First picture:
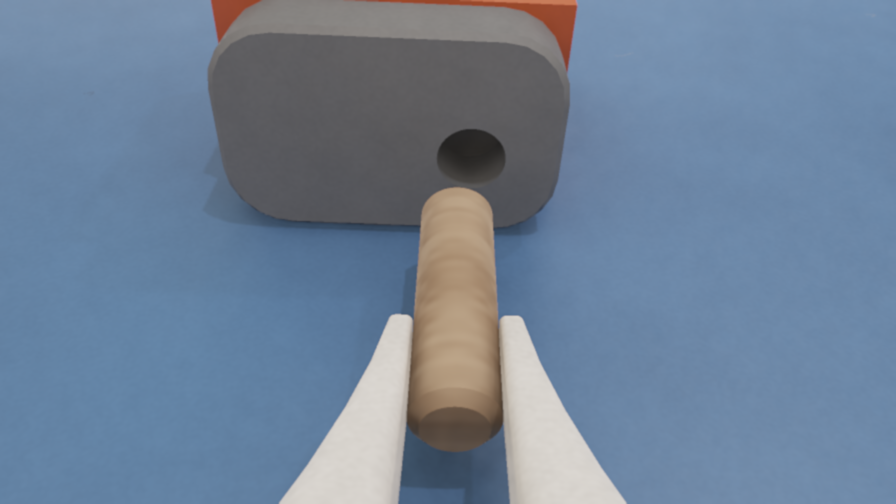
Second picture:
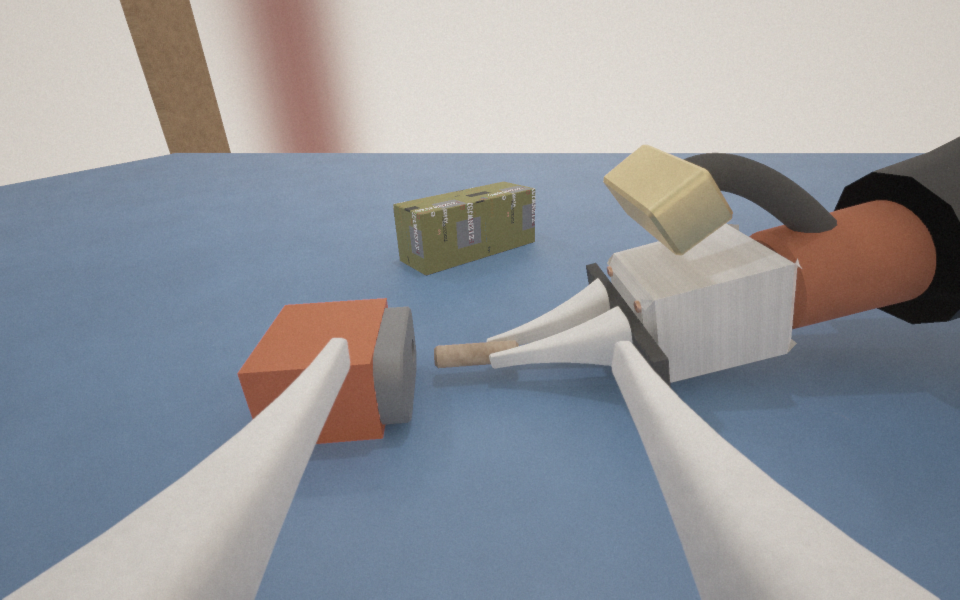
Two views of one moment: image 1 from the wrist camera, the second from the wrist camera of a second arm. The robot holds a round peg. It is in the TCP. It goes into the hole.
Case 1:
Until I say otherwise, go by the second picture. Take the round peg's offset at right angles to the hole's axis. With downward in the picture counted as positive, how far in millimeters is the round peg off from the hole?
+4 mm
